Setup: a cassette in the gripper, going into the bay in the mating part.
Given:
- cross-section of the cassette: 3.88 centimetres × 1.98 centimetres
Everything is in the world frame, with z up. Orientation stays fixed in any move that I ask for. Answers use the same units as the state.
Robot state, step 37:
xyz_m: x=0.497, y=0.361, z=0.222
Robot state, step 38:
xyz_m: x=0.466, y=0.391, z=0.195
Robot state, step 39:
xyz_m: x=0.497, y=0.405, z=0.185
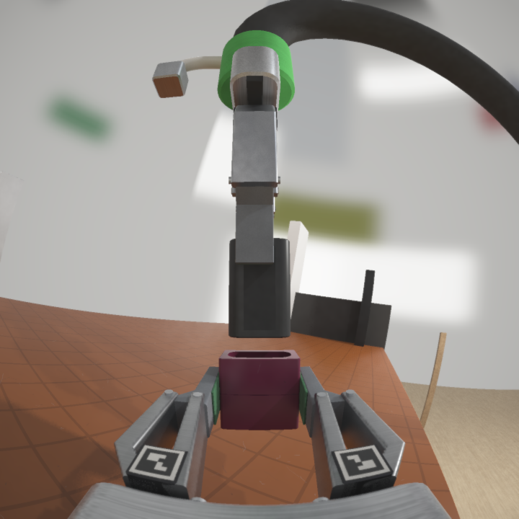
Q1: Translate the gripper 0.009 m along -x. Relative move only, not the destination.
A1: x=-0.009, y=0.000, z=0.000
